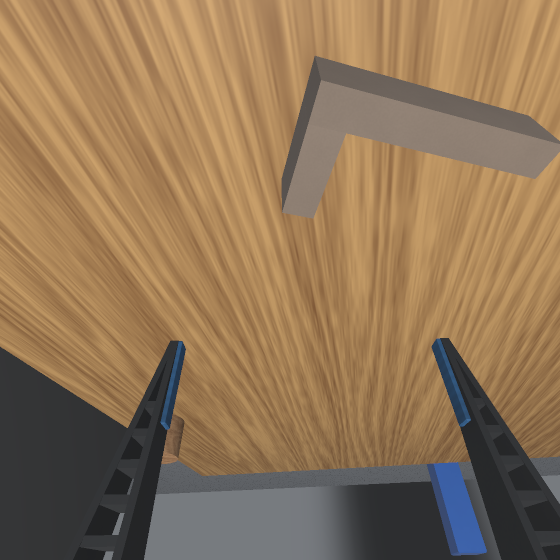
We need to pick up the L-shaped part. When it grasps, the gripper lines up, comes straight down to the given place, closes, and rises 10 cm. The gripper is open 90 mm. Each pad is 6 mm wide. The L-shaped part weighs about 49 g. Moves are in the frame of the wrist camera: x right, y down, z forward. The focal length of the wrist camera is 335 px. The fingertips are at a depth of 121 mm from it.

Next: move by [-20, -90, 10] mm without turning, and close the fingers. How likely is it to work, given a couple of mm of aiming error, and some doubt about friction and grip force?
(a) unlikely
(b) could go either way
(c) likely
a

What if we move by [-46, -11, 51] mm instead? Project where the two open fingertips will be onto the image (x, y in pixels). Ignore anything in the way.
[123, 304] and [298, 302]

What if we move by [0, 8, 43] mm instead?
[209, 344] and [393, 342]

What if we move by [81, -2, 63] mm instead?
[363, 319] and [526, 317]

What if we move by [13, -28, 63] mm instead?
[241, 272] and [405, 270]

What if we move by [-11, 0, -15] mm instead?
[137, 353] and [421, 350]

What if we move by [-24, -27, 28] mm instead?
[149, 271] and [350, 268]

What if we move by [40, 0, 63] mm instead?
[290, 322] and [454, 320]
